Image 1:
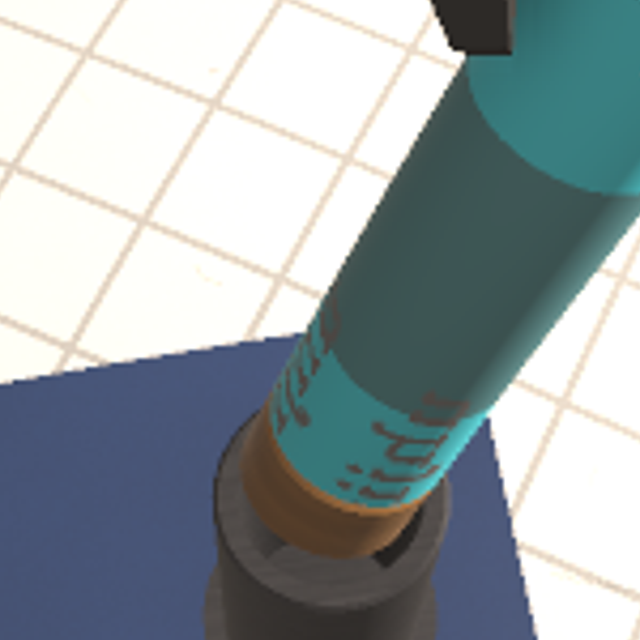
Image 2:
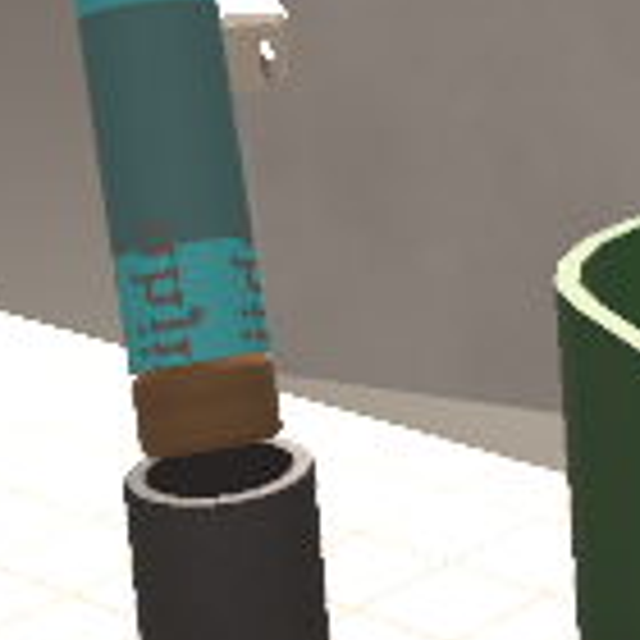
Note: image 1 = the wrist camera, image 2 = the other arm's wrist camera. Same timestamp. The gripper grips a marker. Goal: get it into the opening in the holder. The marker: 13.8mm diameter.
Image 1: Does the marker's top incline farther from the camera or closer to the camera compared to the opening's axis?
farther

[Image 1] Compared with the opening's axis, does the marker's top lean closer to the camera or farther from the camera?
farther

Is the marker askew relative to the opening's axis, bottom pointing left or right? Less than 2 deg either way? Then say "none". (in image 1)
left

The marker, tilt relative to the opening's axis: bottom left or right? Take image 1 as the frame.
left
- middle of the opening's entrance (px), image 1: [331, 495]
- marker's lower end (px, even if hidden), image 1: [322, 484]
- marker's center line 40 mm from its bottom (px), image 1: [551, 140]
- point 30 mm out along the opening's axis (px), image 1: [349, 331]
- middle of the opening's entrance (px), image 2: [219, 468]
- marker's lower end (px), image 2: [213, 449]
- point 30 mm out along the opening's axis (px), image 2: [190, 174]
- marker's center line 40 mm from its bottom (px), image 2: [153, 46]
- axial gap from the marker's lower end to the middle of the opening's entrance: 2.3 mm
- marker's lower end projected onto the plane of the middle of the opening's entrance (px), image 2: [215, 471]
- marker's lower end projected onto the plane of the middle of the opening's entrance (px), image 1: [322, 494]
